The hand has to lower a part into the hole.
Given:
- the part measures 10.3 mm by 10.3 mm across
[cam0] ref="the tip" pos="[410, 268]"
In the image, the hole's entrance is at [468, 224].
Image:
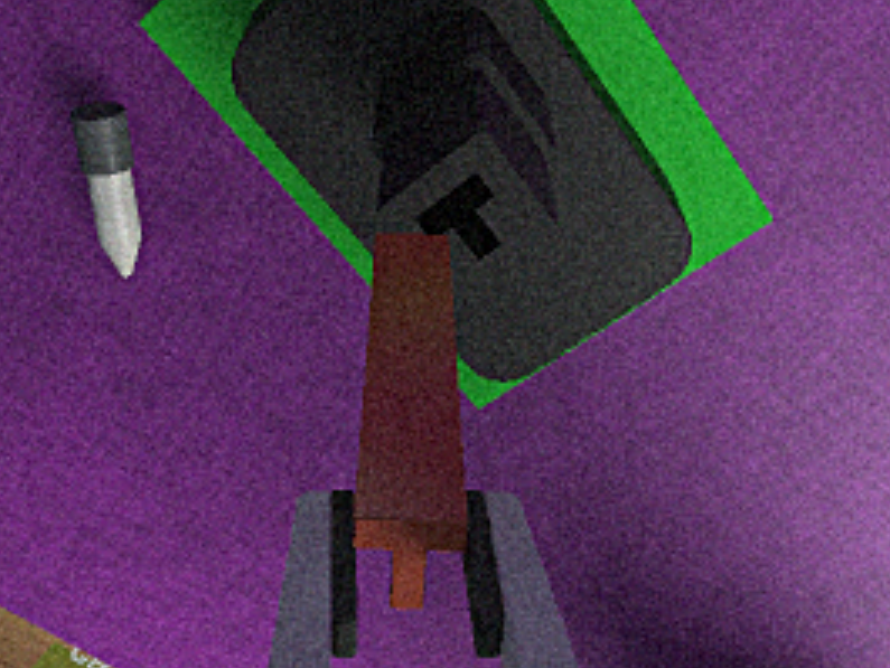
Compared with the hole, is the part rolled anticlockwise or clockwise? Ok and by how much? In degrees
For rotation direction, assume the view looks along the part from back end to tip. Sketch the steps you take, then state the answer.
Across its tip, its midline runs from [374, 267] to [446, 268]
Matched to the hole, that would run from [382, 289] to [439, 246]
So it's rolled about 40° clockwise
Answer: 40 degrees clockwise

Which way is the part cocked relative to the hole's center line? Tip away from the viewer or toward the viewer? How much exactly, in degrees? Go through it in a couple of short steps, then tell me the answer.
If it were straight, the part would be seen about 25° from end-on
It's seen about 21° from end-on
Its back end leans 25 - 21 = 4° toward the viewer, so its tip points away from the viewer
Answer: 4 degrees away

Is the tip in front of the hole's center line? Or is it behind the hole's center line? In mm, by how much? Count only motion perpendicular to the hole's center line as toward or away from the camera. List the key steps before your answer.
Tip at [410, 268], hole at [468, 224]
Gap along the axis ≈ 9.1 mm
Pushed straight in, it lands at [411, 241]
Its miss has a component of 15.3 px away from the viewer
Scale that way ≈ 6.34 px/mm
Offset = 15.3 / 6.34 = 2.4 mm
Answer: 2.4 mm behind

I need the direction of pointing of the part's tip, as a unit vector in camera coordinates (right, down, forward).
[0.06, -0.56, 0.83]
